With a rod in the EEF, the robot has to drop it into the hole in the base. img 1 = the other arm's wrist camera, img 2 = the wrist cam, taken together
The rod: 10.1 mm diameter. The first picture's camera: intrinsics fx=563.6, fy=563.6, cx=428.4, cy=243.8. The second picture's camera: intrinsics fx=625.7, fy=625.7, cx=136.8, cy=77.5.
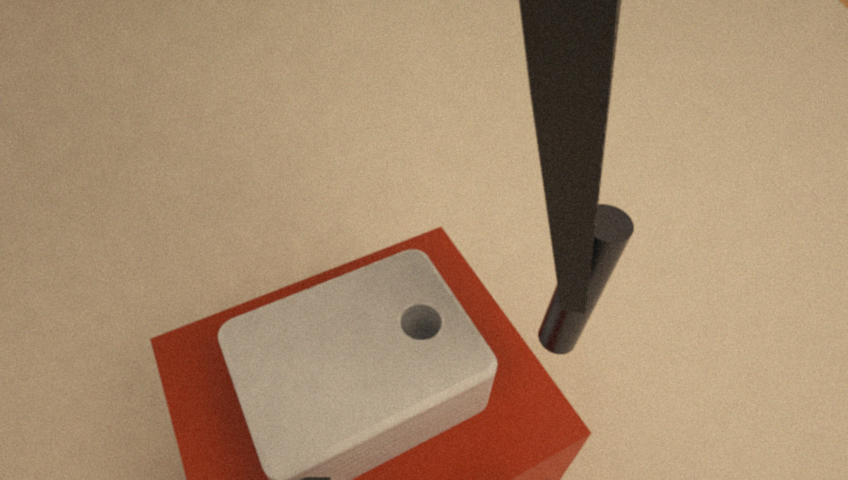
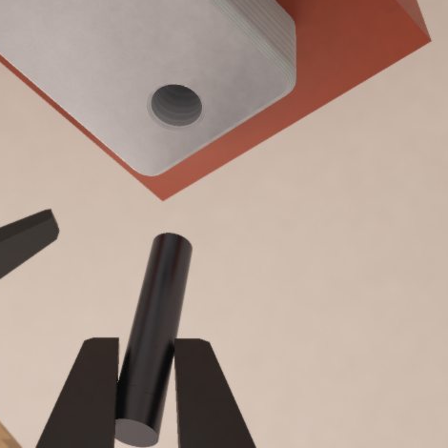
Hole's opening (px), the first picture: (421, 320)
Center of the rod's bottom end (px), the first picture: (557, 337)
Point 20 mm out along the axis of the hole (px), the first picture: (422, 278)
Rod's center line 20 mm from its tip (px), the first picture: (576, 294)
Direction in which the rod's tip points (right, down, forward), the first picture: [-0.04, 0.62, 0.78]
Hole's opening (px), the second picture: (175, 107)
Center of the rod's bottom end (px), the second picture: (172, 246)
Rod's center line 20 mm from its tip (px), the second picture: (157, 316)
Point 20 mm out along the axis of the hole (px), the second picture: (161, 167)
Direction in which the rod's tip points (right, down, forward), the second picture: [0.21, -0.56, 0.80]
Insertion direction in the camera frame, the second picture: [0.20, -0.55, 0.81]
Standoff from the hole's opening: 8.4 mm
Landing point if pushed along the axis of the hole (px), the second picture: (177, 221)
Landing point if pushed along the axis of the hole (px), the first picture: (550, 352)

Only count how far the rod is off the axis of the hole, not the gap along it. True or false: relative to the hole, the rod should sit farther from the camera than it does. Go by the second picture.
False

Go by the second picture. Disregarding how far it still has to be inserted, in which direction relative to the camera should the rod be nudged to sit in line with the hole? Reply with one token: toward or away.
toward

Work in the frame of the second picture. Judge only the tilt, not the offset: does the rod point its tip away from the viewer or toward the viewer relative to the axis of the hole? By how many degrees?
1 degree toward

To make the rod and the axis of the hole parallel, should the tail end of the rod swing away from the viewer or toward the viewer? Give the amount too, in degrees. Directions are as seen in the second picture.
1 degree toward

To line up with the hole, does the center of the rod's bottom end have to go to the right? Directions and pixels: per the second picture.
No

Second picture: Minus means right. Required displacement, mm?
6.2 mm
